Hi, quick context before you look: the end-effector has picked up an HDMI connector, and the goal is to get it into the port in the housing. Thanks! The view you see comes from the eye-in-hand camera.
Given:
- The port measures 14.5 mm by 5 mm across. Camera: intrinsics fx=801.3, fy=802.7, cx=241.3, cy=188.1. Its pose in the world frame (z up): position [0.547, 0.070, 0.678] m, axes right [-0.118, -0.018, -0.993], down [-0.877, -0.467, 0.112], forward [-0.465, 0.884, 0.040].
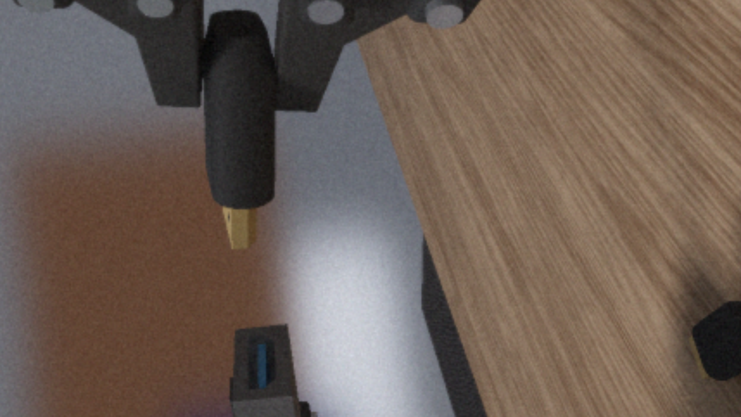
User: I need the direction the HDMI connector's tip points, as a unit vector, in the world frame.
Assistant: [-0.99, 0.00, 0.11]
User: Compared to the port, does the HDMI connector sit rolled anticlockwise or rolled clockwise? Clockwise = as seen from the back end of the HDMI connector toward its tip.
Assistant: Anticlockwise
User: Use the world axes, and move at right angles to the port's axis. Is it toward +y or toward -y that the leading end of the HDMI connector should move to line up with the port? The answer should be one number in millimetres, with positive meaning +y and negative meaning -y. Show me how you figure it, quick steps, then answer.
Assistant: Move to the right ≈ -0.1 mm, along [0.02, 0.07, -1.00]
Move away from the viewer ≈ -7.4 mm, along [0.00, 1.00, 0.07]
y: -0.1 × 0.07 + -7.4 × 1.0 = -7.4 mm
Answer: -7.4
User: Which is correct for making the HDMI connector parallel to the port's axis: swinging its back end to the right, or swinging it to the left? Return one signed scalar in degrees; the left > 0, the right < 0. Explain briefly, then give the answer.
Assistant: Tip at [239, 228]
30 mm back along its center line: [238, 64]
If it were straight, that would be at [212, 66]
The difference has a component of 25.4 px to the right
At about 6.33 px/mm, that's 25.4 / 6.33 = 4.0 mm
Its back end leans asin(4.0 / 30) = 8° that way, so its tip points to the left
Answer: 8
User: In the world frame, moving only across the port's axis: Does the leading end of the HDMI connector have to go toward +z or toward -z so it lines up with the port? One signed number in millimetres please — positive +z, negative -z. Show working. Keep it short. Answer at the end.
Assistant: Move to the right ≈ -0.1 mm, along [0.02, 0.07, -1.00]
Move away from the viewer ≈ -7.4 mm, along [0.00, 1.00, 0.07]
z: -0.1 × -1.0 + -7.4 × 0.07 = -0.4 mm
Answer: -0.4
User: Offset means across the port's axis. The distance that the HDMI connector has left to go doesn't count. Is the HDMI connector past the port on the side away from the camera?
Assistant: Yes
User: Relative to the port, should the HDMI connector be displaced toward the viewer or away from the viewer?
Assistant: Toward the viewer
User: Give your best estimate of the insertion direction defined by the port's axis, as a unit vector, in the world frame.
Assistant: [-1.00, 0.00, -0.02]
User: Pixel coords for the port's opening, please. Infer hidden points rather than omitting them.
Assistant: [261, 360]
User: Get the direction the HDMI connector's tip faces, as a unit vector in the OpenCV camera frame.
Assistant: [0.01, 0.88, 0.47]
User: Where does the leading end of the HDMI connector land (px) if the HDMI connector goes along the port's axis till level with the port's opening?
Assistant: [257, 335]
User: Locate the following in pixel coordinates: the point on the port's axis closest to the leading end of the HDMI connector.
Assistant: [243, 250]
